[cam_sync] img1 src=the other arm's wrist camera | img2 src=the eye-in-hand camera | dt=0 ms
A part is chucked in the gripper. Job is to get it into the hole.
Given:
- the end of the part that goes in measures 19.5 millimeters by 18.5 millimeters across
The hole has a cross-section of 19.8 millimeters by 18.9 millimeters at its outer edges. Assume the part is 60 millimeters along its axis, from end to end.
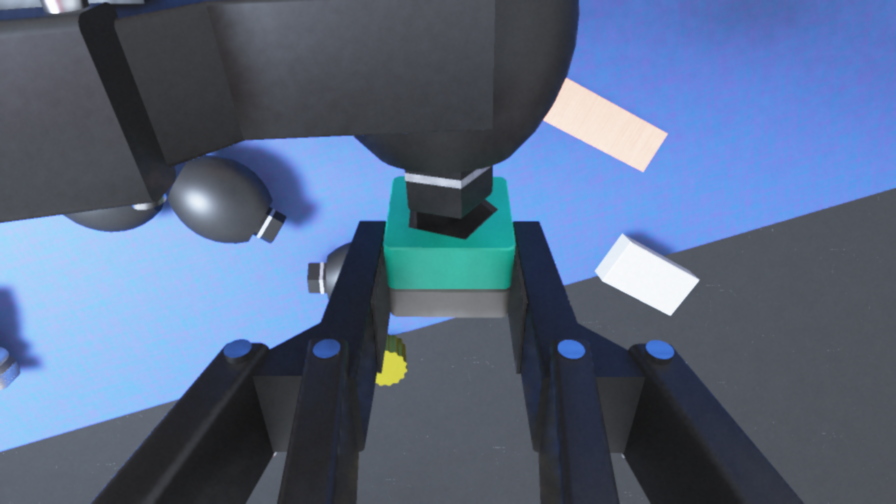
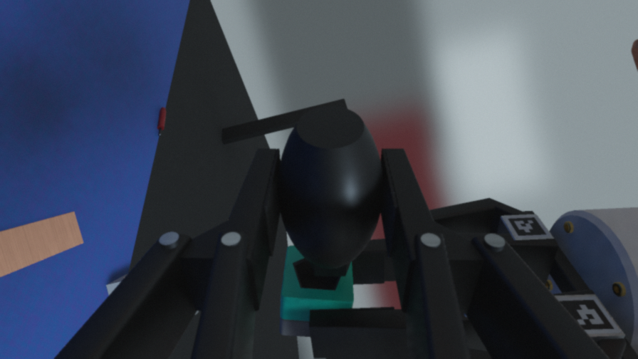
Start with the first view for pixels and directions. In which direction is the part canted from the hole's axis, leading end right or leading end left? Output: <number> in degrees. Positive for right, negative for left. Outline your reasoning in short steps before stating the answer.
Leading end at x=446, y=196
10 mm back along its center line: x=445, y=155
If it were straight, that would be at x=446, y=158
The difference has a component of 1.5 px left
At about 4.71 px/mm, that's 1.5 / 4.71 = 0.3 mm
Its rear end leans asin(0.3 / 10) = 2° that way, so its leading end points right
Answer: 2
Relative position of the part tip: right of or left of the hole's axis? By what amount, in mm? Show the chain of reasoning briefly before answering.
Leading end at x=446, y=196, hole at x=449, y=209
Gap along the axis ≈ 7.0 mm
Pushed straight in, it lands at x=446, y=220
Its miss has a component of 2.7 px left
Scale that way ≈ 4.24 px/mm
Offset = 2.7 / 4.24 = 0.6 mm
Answer: Left, 0.6 mm
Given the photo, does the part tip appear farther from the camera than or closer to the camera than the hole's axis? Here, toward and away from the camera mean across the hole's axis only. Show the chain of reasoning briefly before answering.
The first view: leading end at x=446, y=196, hole at x=449, y=209
The second view: leading end at x=330, y=261, hole at x=318, y=271
Let g be the gap along the axis, d the offset away from the first view's camera, and s the offset to the right in the first view
s ≈ -0.6 mm
In the first view it looks 2.9 mm out along the axis: 0.79 g + 0.62 d = 2.9
In the second view it looks 4.2 mm across the axis (right is positive): -1.0 d - 0.06 s = 4.2
Solving: g = 6.9 mm, d = -4.2 mm
Answer: Closer
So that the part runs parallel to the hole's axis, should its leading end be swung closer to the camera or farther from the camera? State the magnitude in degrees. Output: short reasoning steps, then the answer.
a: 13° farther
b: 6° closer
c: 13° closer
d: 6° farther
Leading end at x=446, y=196
10 mm back along its center line: x=445, y=155
If it were straight, that would be at x=446, y=158
The difference has a component of 2.5 px farther from the camera
At about 2.58 px/mm, that's 2.5 / 2.58 = 1.0 mm
Its rear end leans asin(1.0 / 10) = 6° that way, so its leading end points closer to the camera
Answer: d
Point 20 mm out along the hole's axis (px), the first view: x=449, y=135
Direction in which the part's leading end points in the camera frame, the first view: [0.03, 0.80, 0.60]
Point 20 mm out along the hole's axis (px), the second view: x=322, y=234
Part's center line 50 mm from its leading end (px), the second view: x=330, y=153
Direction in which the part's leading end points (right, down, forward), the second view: [0.01, 0.83, 0.56]
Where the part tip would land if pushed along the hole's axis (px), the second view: x=328, y=273
